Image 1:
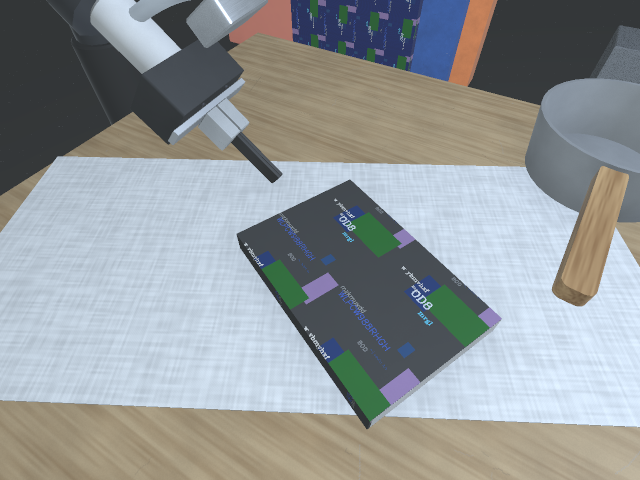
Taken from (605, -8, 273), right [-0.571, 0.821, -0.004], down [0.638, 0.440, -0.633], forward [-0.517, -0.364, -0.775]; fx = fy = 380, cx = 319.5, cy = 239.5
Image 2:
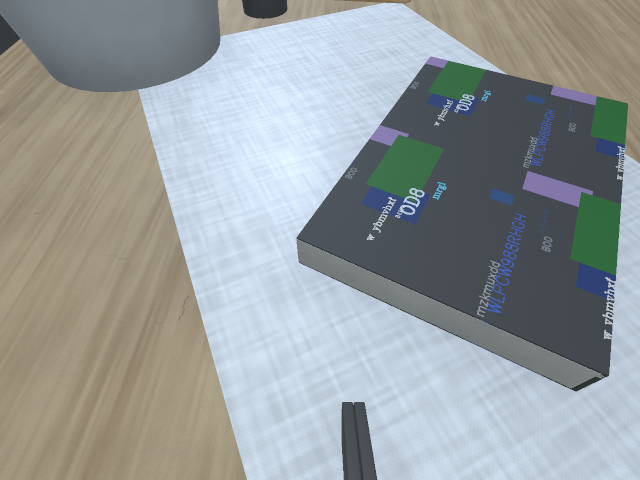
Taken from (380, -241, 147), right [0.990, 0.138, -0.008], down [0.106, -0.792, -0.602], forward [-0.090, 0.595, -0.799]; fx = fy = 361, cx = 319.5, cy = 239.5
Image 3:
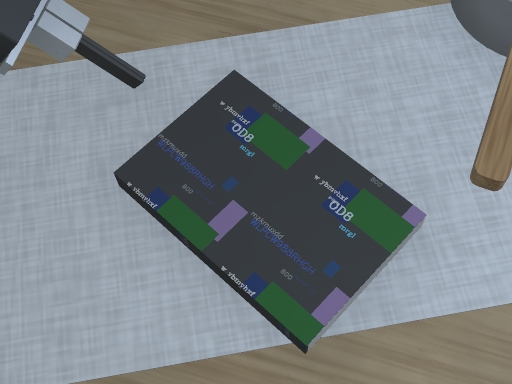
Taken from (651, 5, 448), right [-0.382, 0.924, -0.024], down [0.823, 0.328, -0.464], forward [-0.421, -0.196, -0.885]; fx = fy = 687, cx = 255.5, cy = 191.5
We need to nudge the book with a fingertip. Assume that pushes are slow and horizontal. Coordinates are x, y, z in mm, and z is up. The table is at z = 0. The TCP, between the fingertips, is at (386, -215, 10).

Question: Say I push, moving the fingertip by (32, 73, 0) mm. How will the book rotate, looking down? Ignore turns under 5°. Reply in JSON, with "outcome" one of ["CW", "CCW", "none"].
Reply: {"outcome": "none"}

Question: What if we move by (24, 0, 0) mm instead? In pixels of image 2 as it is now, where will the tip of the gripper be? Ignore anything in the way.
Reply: (421, 429)

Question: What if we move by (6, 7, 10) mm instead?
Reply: (374, 392)

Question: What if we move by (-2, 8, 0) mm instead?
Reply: (348, 394)

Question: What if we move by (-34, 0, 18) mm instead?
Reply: (248, 391)

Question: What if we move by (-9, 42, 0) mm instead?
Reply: (340, 308)
